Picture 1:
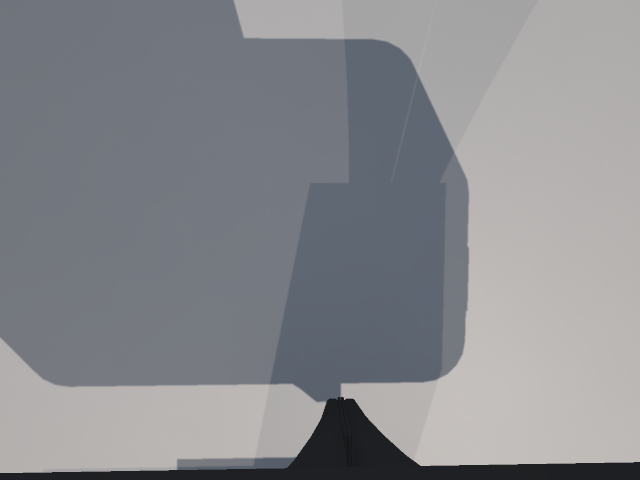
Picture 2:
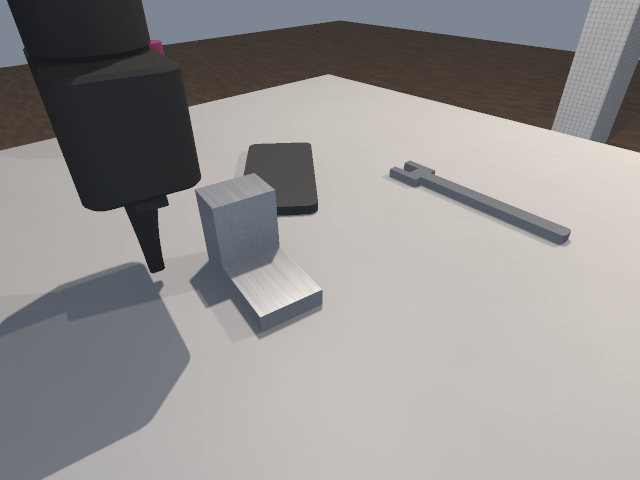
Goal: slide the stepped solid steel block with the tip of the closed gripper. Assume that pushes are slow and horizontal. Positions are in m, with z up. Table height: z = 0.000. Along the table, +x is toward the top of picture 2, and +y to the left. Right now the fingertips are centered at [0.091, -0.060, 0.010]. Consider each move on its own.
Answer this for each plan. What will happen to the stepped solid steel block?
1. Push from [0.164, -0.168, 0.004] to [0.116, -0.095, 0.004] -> It slides, and turns counterclockwise by about 40° (seen from above).
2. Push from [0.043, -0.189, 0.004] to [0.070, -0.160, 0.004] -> It slides along with almost no turn.
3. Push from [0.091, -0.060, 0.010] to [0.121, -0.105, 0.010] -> It slides, and turns clockwise by about 15° (seen from above).
